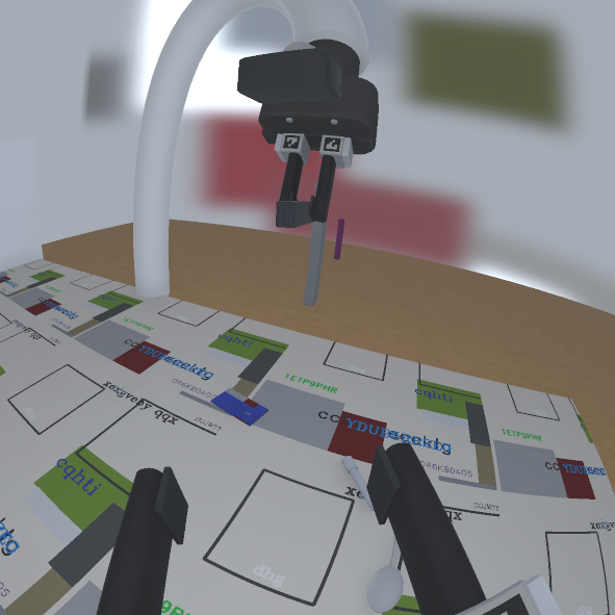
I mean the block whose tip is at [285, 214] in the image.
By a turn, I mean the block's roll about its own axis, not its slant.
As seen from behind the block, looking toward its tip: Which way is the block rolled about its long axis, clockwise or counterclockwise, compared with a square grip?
clockwise
